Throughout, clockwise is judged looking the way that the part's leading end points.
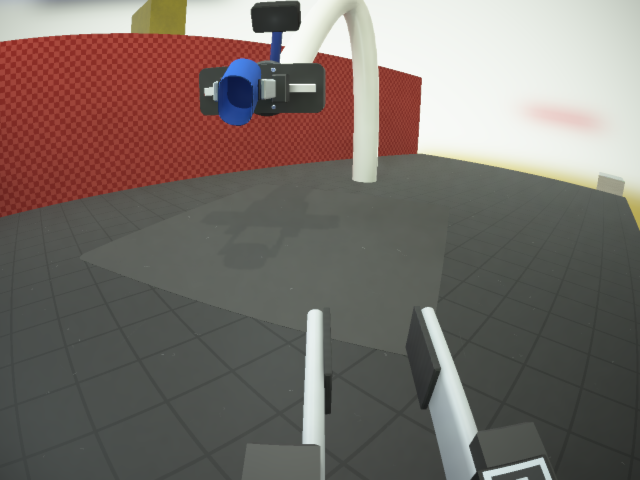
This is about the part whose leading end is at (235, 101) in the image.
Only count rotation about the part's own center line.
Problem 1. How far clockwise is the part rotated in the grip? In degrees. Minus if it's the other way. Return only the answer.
-12
